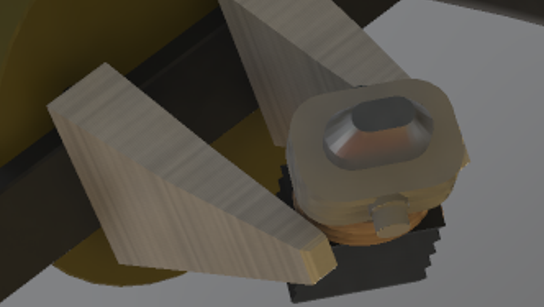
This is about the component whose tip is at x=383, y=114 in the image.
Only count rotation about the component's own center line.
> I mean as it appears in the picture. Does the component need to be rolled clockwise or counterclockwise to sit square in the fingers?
counterclockwise
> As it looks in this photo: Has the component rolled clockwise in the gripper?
yes
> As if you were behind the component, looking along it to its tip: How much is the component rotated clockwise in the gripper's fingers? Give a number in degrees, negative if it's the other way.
-29
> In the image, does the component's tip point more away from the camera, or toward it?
toward
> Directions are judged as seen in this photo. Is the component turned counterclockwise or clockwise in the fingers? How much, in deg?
29 degrees clockwise
